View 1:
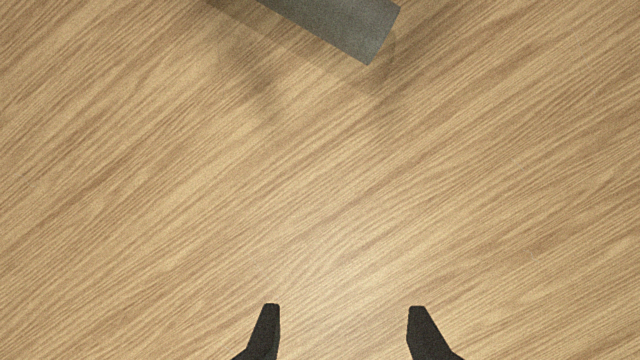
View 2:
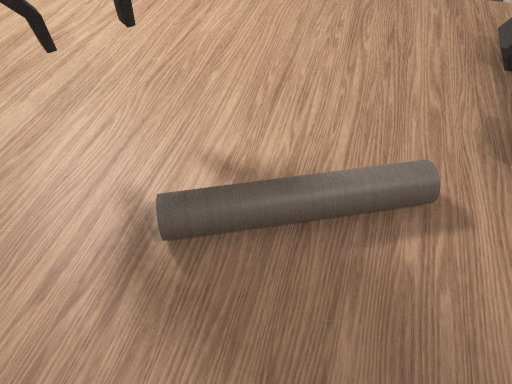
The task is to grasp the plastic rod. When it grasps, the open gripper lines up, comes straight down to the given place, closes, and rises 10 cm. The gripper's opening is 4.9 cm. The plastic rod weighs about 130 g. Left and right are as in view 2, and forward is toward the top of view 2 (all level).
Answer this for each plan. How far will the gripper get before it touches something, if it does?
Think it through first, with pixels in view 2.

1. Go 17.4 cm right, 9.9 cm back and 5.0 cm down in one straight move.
Path of the gripper's tip: (89, 33) to (353, 190)
Height above the table: 8.7 cm to 3.7 cm
Nothing is in the way.
Answer: All the way
